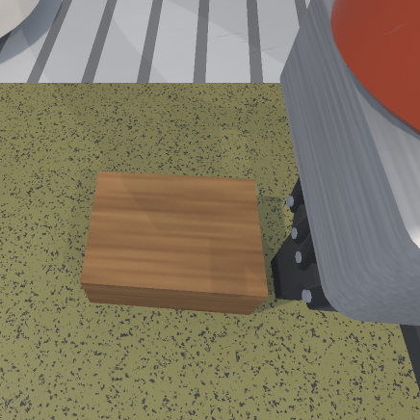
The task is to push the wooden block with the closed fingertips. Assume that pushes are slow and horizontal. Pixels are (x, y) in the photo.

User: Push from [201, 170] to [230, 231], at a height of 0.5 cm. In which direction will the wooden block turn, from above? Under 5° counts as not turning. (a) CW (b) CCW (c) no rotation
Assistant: a
